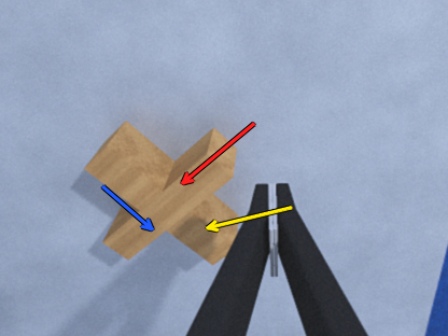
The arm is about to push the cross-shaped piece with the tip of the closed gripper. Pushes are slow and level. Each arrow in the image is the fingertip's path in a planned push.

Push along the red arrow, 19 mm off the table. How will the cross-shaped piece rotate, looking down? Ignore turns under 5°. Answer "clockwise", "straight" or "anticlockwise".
straight

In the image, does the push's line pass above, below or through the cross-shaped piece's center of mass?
Through it

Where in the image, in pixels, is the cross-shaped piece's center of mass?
[170, 194]

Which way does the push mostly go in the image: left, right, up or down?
left

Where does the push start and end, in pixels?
From [253, 124] to [183, 182]
